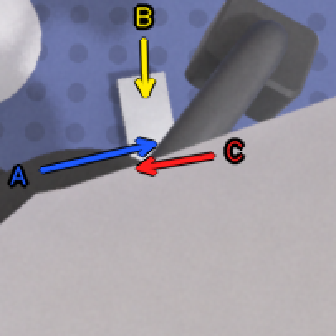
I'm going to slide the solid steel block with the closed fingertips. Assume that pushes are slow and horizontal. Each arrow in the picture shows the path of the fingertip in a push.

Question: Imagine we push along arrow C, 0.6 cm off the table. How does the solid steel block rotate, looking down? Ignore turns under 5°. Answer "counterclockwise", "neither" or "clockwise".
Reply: clockwise

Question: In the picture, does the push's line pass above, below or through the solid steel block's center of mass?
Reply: Below it

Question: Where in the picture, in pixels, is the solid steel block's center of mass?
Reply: (147, 121)

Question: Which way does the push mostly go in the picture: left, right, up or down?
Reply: left
